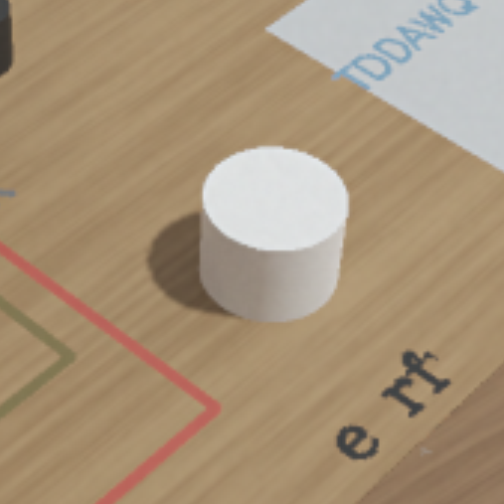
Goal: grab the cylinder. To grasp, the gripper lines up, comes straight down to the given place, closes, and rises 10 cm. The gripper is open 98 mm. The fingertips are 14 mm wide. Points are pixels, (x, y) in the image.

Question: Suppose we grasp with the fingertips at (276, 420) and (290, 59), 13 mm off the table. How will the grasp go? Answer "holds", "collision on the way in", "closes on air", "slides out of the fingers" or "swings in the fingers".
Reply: holds
